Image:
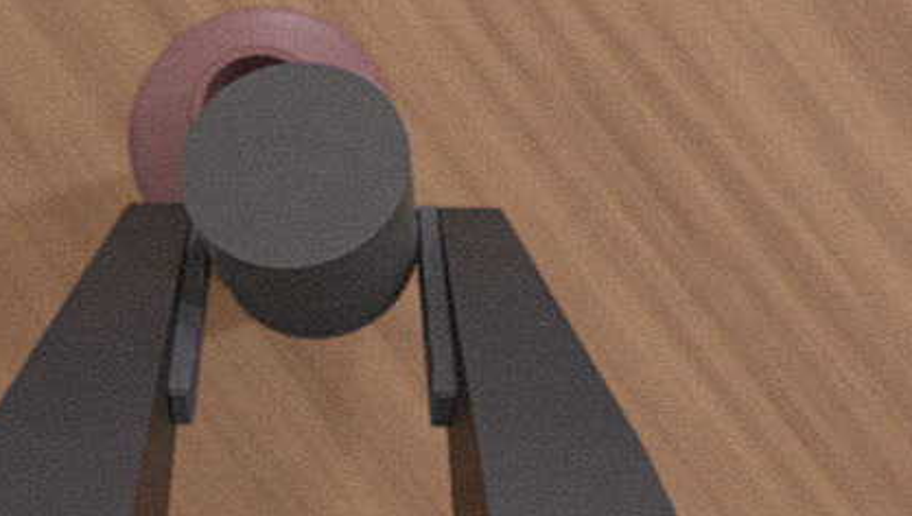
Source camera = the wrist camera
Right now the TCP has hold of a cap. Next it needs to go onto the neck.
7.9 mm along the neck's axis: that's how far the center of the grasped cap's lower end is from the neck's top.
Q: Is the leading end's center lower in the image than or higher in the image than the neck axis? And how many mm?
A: 19.1 mm lower
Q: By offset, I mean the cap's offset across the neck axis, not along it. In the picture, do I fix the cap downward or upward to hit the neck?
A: Fix it upward in the picture.
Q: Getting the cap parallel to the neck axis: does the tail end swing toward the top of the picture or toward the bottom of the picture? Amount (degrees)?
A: 18 deg down
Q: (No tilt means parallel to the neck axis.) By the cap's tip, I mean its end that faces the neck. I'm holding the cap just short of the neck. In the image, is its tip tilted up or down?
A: Down
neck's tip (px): (258, 110)
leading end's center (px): (319, 246)
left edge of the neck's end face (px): (188, 109)
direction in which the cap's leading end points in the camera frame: [0.10, 0.43, 0.90]
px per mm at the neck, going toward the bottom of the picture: 7.3
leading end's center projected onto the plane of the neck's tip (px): (318, 252)
